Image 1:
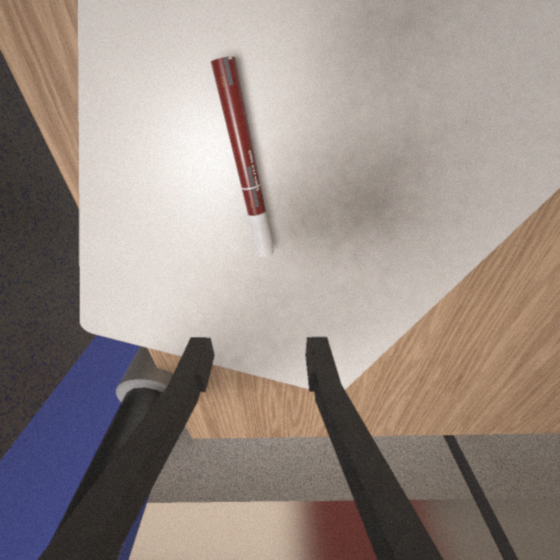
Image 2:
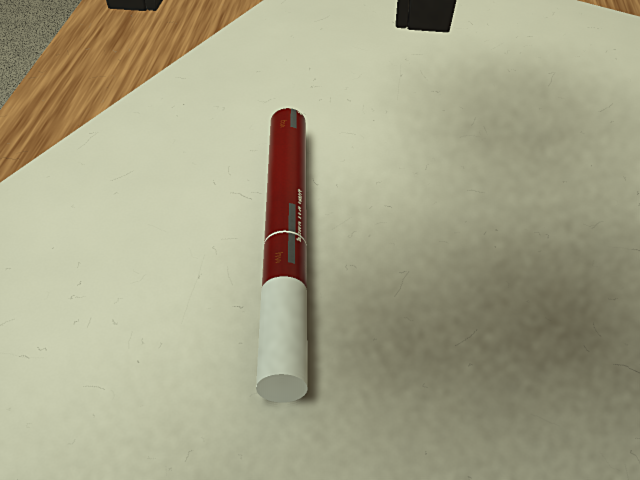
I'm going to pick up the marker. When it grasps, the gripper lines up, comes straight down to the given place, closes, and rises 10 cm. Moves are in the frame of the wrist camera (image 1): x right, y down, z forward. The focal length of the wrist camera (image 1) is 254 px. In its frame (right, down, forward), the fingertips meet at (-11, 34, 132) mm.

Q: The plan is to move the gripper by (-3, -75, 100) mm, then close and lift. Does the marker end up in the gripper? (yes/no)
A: yes

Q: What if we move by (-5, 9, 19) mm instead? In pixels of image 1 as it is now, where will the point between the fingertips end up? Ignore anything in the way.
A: (253, 352)

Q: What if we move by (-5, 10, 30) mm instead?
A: (254, 349)
